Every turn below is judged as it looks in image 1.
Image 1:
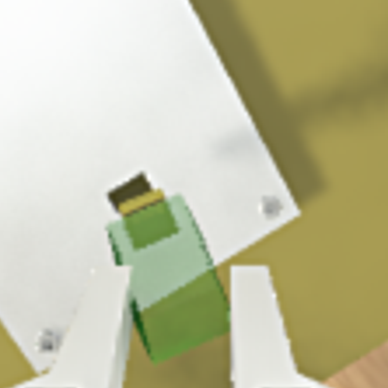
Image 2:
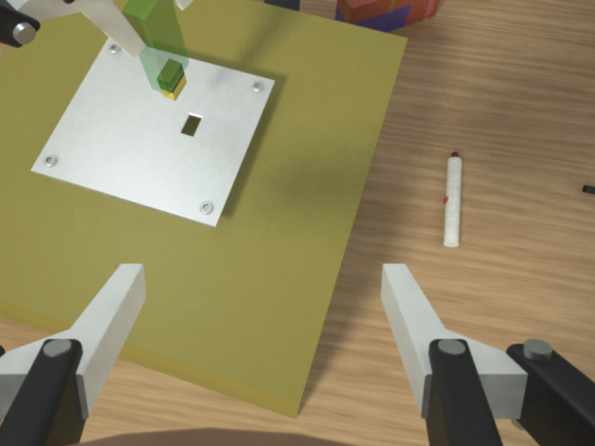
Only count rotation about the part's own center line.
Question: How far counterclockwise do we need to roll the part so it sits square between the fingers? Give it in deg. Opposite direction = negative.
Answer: -20

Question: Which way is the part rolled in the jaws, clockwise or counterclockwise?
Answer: Counterclockwise
